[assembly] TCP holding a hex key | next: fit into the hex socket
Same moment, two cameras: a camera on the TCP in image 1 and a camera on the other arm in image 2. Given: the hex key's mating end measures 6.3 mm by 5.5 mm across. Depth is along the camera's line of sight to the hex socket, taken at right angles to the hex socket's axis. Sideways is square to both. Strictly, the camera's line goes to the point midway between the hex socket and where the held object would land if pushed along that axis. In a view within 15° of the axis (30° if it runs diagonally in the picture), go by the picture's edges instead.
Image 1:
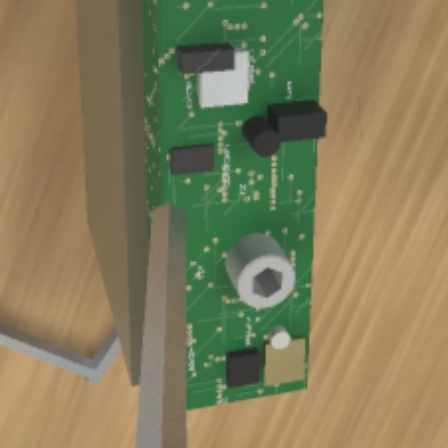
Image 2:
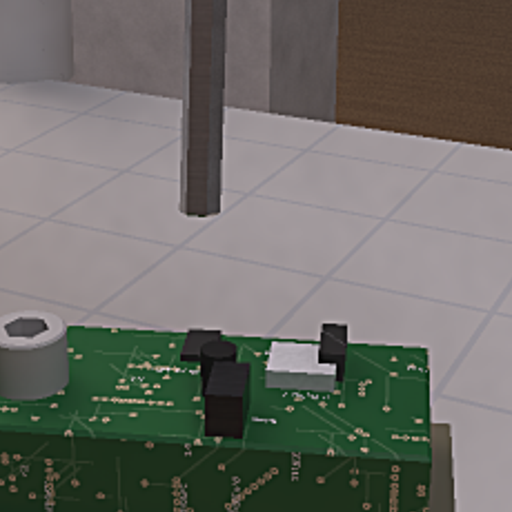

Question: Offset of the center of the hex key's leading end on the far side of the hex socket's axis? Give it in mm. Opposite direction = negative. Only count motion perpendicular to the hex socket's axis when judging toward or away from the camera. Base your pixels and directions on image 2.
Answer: +15.2

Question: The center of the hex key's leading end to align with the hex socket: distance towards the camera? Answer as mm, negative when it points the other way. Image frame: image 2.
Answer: +15.2

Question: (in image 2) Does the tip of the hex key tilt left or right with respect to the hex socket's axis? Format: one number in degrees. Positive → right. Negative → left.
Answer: -3

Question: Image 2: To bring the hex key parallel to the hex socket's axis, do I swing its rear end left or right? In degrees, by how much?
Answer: left, 3°

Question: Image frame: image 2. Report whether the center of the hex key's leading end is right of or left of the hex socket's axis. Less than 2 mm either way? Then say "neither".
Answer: right

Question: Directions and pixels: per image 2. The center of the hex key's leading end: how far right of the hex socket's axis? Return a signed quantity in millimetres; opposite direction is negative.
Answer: +26.1

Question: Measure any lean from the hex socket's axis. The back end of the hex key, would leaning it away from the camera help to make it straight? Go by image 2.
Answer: No

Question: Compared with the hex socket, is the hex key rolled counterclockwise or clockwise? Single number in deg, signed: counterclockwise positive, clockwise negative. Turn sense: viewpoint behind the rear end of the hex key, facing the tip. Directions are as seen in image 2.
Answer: -3
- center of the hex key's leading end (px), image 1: (168, 218)
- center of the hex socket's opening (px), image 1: (267, 282)
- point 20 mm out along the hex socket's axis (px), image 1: (305, 347)
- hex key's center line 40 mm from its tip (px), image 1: (163, 380)
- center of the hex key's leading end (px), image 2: (199, 214)
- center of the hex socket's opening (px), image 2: (26, 327)
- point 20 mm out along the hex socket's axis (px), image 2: (17, 197)
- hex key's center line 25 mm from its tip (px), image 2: (204, 49)
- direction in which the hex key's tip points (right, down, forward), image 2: [-0.03, 0.99, 0.16]
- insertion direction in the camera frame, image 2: [0.00, 0.93, 0.38]
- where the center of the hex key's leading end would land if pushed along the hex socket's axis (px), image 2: (200, 274)
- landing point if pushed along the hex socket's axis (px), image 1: (156, 190)
